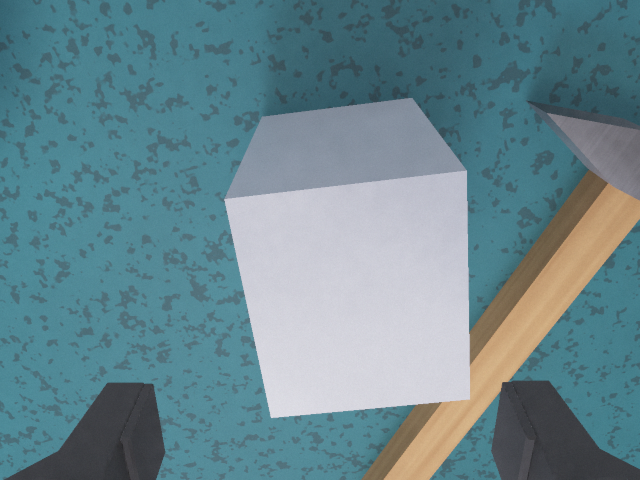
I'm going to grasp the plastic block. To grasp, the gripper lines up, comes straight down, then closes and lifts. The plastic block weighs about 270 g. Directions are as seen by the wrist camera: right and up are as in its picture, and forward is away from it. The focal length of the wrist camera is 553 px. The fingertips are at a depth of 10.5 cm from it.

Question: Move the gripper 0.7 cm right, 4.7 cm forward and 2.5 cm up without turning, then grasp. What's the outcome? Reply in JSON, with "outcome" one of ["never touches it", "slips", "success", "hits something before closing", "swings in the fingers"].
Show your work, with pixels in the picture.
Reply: Open fingertips: (233, 274) and (464, 272)
Their height above the table: 6.7 cm
Way in: clear.
The fingers overlap it by 1.7 cm from their tips.
Width at the pads: 5.6 cm
Once gripped, the pads press on it about 5° from head-on.
Weight: about 270 g
Center of mass: (350, 237), 0.1 cm horizontally from the middle of where it's gripped
The pads can hold that.
Answer: {"outcome": "success"}

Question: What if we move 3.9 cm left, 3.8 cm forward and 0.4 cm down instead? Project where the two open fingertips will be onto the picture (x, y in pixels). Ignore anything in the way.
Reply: (50, 384) and (296, 383)

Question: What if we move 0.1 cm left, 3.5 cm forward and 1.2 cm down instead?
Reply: (194, 422) and (446, 421)
